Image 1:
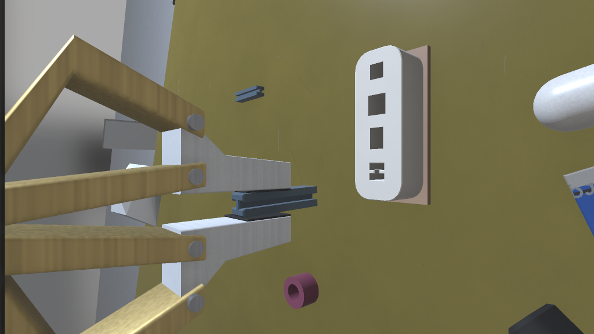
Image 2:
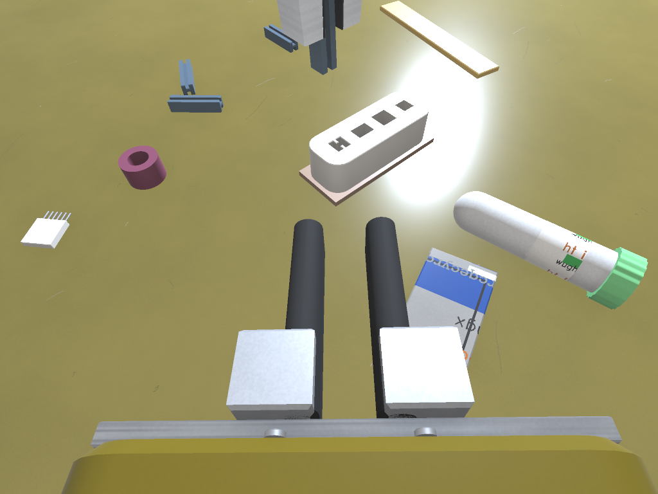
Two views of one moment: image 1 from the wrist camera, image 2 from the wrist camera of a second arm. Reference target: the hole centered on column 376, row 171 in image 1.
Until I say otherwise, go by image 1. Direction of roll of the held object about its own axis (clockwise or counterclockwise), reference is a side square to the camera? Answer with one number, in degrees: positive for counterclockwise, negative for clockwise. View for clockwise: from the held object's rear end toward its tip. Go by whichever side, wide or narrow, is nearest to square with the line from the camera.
-9
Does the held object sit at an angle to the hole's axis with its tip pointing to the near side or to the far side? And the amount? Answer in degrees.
1° to the near side
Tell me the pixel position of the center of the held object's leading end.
(311, 195)
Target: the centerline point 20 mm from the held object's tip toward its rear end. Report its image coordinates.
(272, 200)
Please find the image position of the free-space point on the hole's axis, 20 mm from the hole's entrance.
(351, 172)
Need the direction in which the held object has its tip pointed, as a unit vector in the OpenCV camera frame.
[0.75, -0.04, 0.66]
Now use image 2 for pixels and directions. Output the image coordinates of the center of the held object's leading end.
(323, 68)
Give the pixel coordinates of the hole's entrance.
(339, 143)
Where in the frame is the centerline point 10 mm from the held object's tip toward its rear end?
(322, 45)
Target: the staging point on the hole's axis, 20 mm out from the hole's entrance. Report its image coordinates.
(339, 111)
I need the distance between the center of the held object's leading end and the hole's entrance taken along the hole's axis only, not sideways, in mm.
46.1
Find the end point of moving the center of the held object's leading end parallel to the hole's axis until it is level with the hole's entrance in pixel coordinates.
(326, 151)
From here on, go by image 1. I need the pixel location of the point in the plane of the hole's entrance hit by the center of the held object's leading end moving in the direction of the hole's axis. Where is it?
(376, 190)
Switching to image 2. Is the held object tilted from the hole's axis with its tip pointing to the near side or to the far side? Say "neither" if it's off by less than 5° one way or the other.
neither
